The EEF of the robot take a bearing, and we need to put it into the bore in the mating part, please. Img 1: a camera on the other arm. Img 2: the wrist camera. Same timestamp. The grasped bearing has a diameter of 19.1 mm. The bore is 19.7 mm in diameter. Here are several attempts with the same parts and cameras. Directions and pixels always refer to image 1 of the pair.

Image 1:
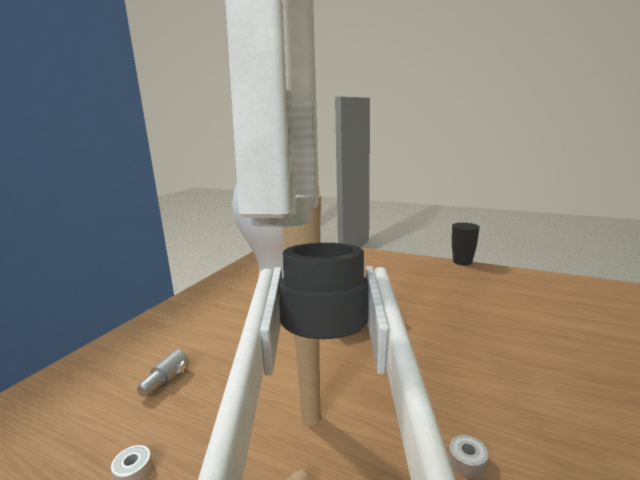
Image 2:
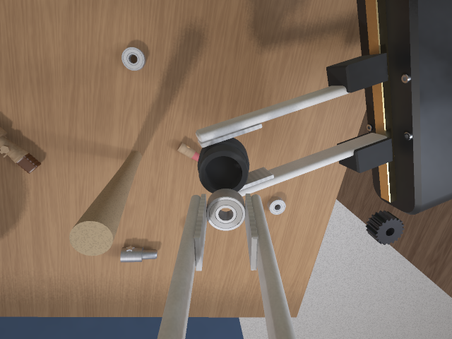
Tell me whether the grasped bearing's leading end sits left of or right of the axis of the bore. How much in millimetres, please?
Left, 13.3 mm
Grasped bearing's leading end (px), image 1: [281, 222]
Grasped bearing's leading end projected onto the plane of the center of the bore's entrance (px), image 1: [282, 248]
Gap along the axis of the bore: 8.6 mm

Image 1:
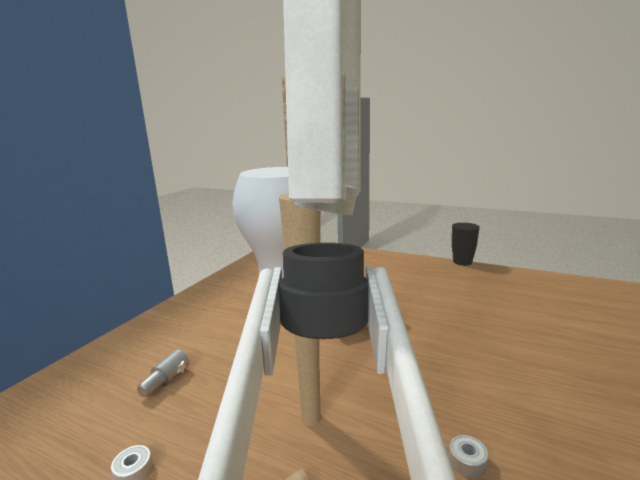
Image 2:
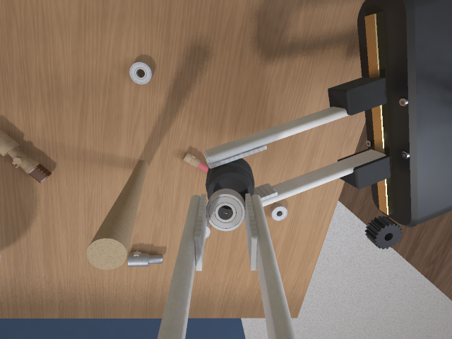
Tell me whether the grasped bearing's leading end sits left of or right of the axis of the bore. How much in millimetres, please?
Right, 0.2 mm
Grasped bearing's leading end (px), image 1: [323, 208]
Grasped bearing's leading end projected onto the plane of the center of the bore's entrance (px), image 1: [323, 248]
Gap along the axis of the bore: 13.0 mm

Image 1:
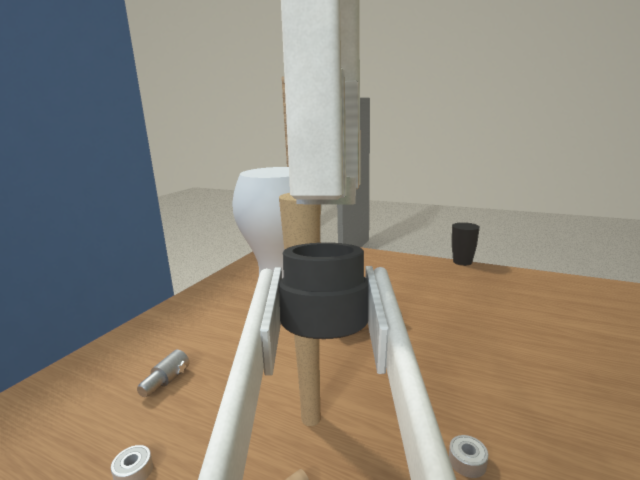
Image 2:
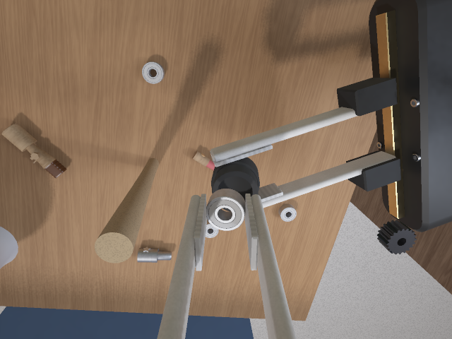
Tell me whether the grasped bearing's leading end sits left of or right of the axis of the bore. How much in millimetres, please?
Right, 1.0 mm
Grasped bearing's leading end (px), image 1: [325, 203]
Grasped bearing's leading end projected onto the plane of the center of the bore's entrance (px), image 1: [326, 247]
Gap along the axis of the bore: 14.4 mm

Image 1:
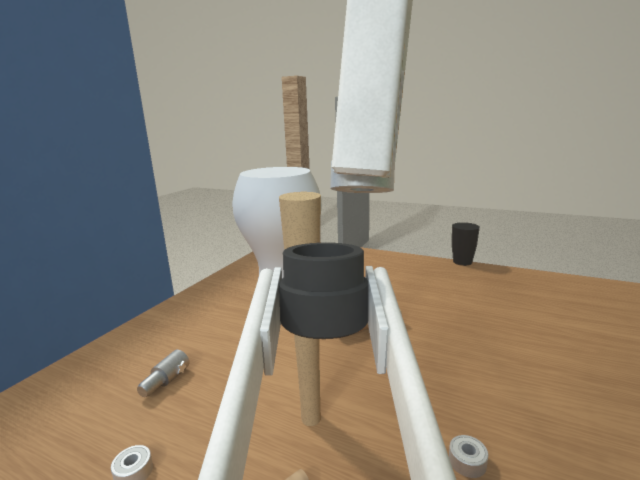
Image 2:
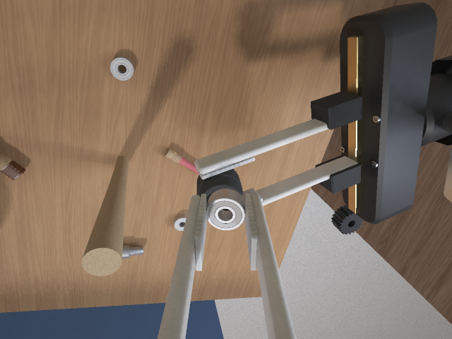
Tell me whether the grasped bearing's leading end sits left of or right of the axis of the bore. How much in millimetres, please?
Right, 12.0 mm
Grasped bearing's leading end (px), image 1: [361, 189]
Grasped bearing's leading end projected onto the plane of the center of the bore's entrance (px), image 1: [361, 251]
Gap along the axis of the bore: 19.2 mm
